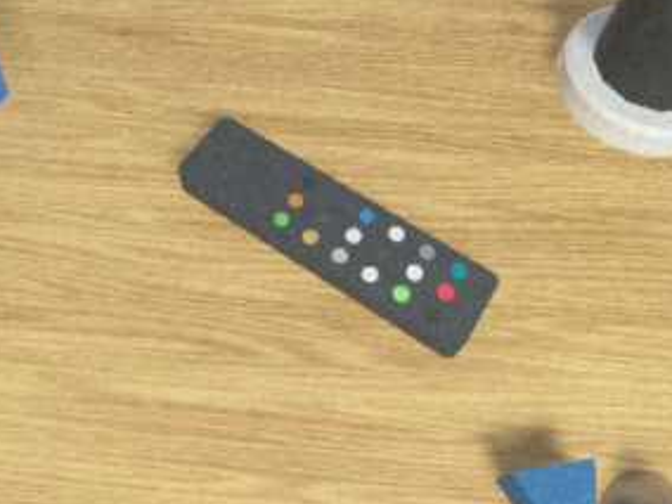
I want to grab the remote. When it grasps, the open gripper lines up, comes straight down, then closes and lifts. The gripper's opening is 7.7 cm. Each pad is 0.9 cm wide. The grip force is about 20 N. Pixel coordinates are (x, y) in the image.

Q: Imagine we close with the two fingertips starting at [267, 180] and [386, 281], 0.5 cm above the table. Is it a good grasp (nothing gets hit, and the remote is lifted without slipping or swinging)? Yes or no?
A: No
